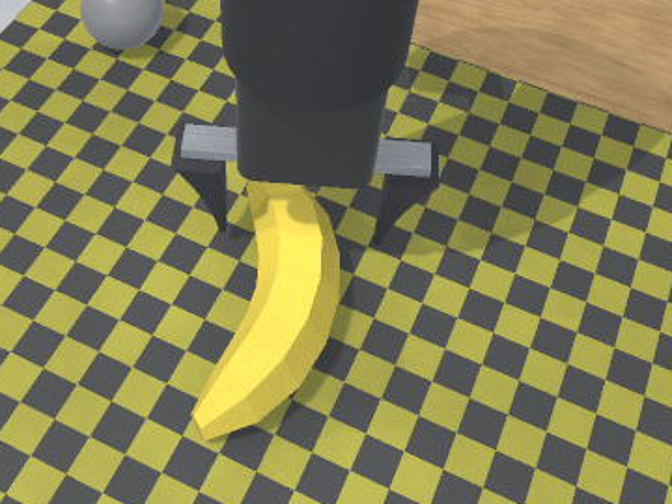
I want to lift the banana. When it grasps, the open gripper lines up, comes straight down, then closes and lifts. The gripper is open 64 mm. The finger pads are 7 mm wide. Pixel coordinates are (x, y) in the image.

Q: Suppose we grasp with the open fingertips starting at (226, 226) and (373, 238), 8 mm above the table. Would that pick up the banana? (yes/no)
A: yes
